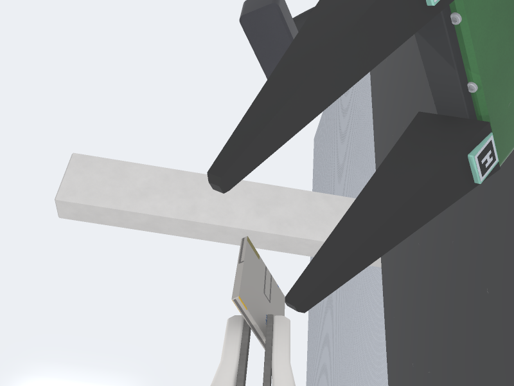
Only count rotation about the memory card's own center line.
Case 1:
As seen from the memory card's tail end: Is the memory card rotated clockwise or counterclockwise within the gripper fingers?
counterclockwise
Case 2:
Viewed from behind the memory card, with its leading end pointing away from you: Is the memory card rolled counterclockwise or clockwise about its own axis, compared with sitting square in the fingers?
counterclockwise
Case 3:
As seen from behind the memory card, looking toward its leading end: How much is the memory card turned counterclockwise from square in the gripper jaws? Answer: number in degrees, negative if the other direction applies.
27
